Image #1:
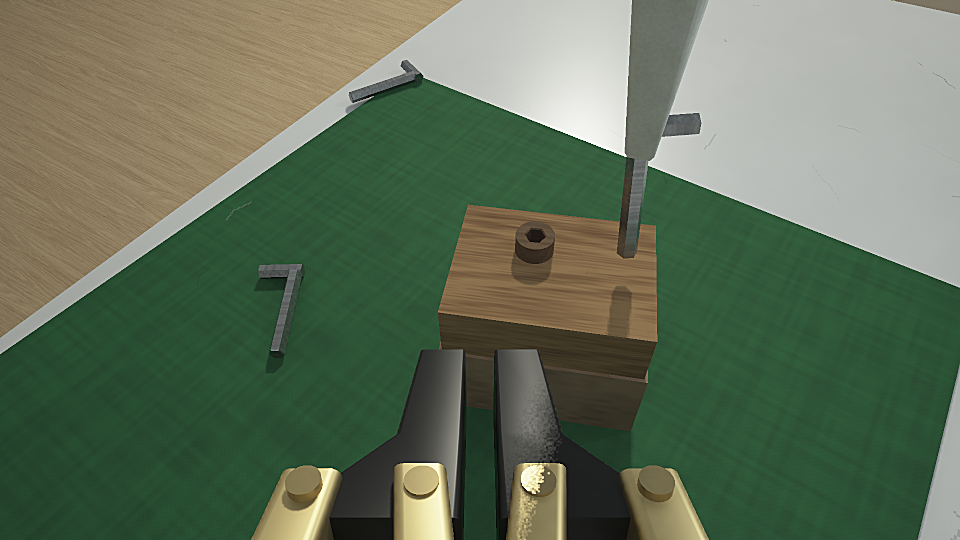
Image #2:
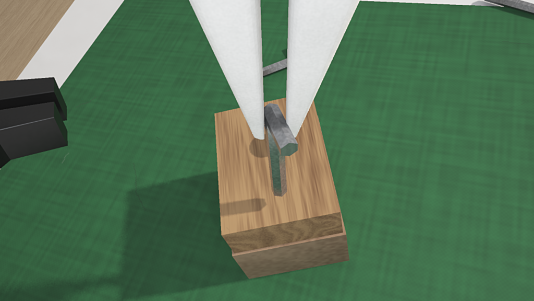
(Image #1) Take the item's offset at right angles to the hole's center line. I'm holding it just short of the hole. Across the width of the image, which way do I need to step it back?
To the left.

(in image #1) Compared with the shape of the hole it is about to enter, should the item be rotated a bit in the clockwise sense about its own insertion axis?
Yes

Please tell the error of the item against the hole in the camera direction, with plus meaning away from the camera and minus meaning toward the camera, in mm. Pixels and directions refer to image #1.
-3 mm

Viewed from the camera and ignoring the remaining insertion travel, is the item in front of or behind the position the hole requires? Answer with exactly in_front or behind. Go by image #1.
in_front

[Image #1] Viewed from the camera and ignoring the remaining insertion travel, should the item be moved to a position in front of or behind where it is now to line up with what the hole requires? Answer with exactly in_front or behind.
behind

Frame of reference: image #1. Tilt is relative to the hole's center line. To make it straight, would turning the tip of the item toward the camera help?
No

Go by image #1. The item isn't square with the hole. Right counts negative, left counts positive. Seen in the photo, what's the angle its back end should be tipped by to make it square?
-5°

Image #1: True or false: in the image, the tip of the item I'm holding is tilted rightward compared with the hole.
True

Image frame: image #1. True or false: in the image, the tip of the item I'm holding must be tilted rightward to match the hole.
False
